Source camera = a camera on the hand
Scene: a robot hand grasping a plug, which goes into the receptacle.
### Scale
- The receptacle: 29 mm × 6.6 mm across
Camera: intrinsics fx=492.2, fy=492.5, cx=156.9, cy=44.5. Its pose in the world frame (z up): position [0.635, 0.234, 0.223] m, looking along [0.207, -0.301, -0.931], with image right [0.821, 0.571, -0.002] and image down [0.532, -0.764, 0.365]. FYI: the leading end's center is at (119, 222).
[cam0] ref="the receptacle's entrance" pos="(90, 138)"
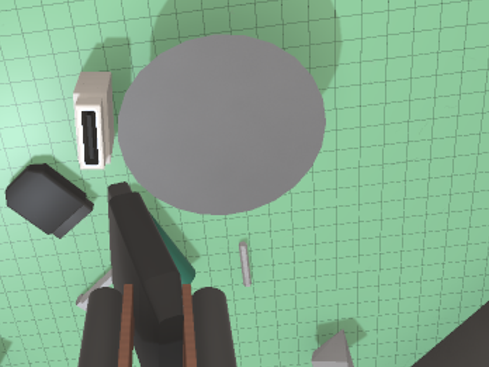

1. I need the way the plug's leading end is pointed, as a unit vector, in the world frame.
[-0.28, -0.19, -0.94]
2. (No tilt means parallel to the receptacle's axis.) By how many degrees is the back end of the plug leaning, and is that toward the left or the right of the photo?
20°, toward the right.
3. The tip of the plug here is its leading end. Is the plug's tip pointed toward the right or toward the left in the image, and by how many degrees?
Toward the left, 20°
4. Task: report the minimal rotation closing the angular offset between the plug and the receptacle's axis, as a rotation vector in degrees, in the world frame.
[11, -17, 0]
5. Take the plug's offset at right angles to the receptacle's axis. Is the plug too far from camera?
No
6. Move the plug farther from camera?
Yes
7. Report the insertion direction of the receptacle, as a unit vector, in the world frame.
[0.00, 0.00, -1.00]
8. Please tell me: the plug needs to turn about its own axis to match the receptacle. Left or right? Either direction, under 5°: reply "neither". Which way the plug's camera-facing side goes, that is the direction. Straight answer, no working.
neither
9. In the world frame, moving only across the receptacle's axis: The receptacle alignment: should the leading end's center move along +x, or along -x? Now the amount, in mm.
-x, 4.6 mm
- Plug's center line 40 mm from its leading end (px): (168, 343)
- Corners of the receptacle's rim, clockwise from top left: (80, 110), (95, 110), (99, 165), (84, 165)
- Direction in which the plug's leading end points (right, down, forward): [-0.34, -0.35, 0.87]
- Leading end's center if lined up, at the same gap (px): (57, 274)
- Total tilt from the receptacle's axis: 20°
